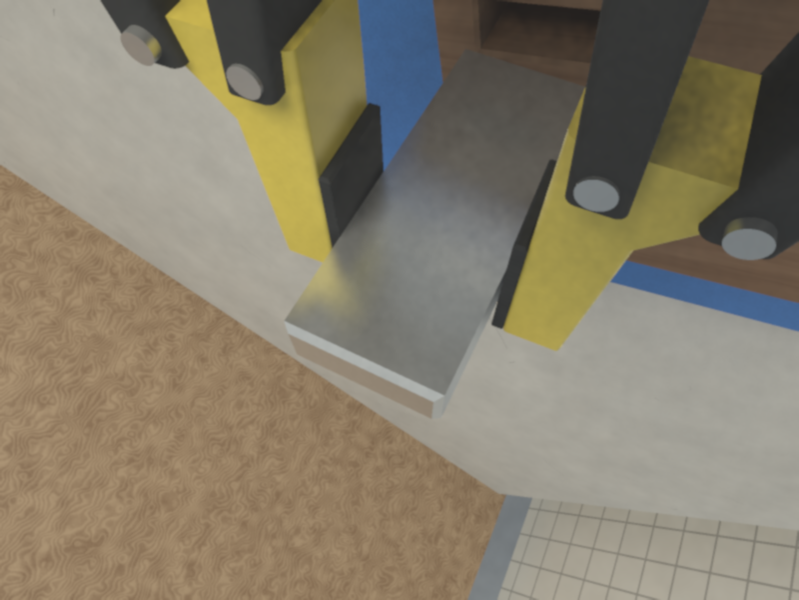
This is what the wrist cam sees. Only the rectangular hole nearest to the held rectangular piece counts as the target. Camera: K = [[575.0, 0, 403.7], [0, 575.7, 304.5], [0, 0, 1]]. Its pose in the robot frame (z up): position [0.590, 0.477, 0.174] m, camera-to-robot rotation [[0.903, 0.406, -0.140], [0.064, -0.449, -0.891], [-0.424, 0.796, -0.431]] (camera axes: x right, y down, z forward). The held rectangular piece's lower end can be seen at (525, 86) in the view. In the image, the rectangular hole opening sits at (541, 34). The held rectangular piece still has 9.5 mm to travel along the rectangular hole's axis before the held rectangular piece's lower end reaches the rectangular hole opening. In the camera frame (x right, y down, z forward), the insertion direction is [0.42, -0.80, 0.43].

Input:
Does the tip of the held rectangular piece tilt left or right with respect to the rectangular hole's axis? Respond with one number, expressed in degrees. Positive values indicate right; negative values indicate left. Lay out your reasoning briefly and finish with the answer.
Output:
Tip at (525, 86)
50 mm back along its center line: (419, 273)
If it were straight, that would be at (426, 275)
The difference has a component of 6.9 px left
At about 5.95 px/mm, that's 6.9 / 5.95 = 1.2 mm
Its rear end leans asin(1.2 / 50) = 1° that way, so its tip points right
Answer: 1

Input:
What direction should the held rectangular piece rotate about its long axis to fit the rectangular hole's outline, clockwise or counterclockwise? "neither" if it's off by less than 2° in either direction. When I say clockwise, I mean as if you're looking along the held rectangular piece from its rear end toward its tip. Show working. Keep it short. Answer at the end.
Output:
Across its tip, its midline runs from (470, 68) to (582, 104)
Matched to the rectangular hole, that would run from (470, 76) to (584, 96)
So it's rolled about 10° clockwise
Answer: Counterclockwise

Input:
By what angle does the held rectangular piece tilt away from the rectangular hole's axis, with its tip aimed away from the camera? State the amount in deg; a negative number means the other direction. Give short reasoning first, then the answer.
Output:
Tip at (525, 86)
50 mm back along its center line: (419, 273)
If it were straight, that would be at (426, 275)
The difference has a component of 1.6 px away from the camera
At about 2.9 px/mm, that's 1.6 / 2.9 = 0.6 mm
Its rear end leans asin(0.6 / 50) = 1° that way, so its tip points towards the camera
Answer: -1

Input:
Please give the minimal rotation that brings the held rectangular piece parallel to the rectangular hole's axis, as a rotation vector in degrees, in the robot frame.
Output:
[0, 1, 0]

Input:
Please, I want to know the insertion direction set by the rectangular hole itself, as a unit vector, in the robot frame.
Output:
[0.00, 0.00, -1.00]

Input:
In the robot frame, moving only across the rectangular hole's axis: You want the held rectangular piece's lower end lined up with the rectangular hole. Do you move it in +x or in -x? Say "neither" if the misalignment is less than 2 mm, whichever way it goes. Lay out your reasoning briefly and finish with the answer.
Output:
Move right ≈ -2.1 mm, along [0.99, -0.16, 0.00]
Move away from the camera ≈ -4.9 mm, along [-0.16, -0.99, 0.00]
x: -2.1 × 0.99 + -4.9 × -0.16 = -1.3 mm
Answer: neither

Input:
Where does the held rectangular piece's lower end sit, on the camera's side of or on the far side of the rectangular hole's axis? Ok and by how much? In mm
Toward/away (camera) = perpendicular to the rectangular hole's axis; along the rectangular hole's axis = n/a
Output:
Far side, 4.9 mm
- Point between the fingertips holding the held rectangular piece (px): (434, 259)
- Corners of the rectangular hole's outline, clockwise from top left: (476, 0), (614, 14), (606, 68), (479, 51)
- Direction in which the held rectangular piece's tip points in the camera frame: [0.45, -0.79, 0.42]
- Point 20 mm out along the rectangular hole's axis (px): (507, 97)
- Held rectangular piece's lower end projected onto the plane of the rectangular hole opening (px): (540, 57)
